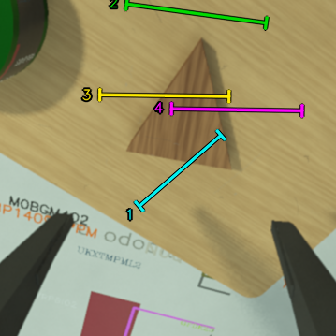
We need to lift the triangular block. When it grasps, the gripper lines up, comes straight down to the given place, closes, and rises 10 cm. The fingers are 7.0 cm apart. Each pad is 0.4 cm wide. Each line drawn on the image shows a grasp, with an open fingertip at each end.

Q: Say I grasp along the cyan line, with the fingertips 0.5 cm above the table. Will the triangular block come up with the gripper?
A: No
